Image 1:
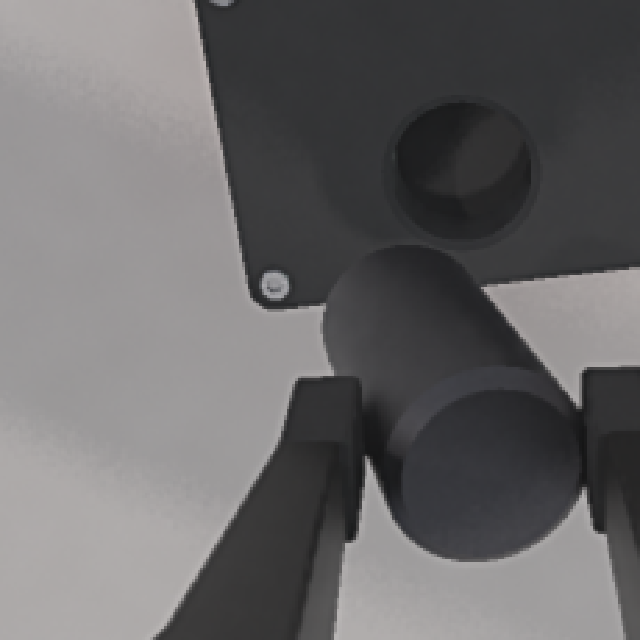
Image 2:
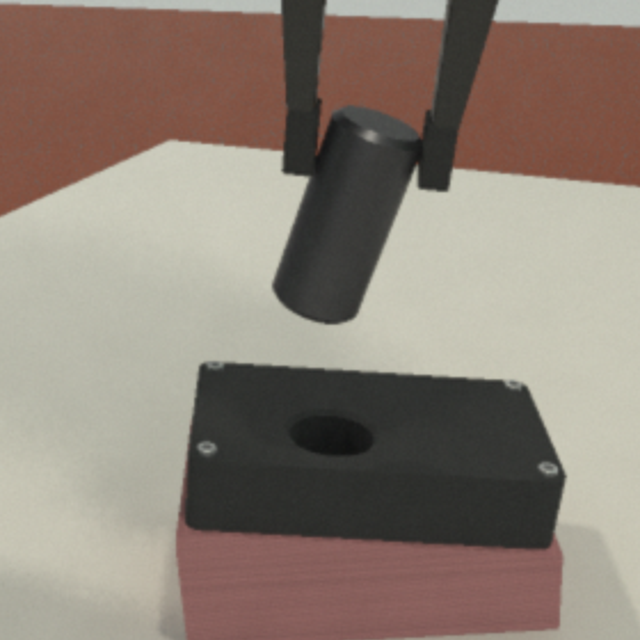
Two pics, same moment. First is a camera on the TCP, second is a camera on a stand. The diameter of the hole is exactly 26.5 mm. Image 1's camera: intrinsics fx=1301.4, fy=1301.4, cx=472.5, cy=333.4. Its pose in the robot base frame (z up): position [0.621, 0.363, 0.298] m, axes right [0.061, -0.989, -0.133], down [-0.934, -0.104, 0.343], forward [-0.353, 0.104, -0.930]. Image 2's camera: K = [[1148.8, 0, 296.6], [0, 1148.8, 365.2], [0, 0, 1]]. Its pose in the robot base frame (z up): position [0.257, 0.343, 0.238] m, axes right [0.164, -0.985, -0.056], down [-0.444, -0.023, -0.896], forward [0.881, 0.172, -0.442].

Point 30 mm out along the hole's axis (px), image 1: x=460, y=213
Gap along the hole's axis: 4.7 cm
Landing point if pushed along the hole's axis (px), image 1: x=414, y=240
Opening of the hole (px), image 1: x=461, y=174
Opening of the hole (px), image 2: x=332, y=431
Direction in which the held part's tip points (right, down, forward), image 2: [-0.31, 0.83, 0.45]
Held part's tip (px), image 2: x=312, y=304
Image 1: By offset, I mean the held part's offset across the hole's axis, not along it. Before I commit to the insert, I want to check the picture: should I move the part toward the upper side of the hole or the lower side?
Move it toward the upper side in the picture.
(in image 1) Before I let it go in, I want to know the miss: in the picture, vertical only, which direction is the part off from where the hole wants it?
Down
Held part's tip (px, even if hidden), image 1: x=401, y=320
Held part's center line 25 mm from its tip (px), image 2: x=342, y=225
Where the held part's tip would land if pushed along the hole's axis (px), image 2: x=299, y=448
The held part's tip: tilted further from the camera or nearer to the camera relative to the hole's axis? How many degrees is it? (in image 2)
2° further
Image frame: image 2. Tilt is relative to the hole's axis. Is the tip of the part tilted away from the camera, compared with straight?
Yes
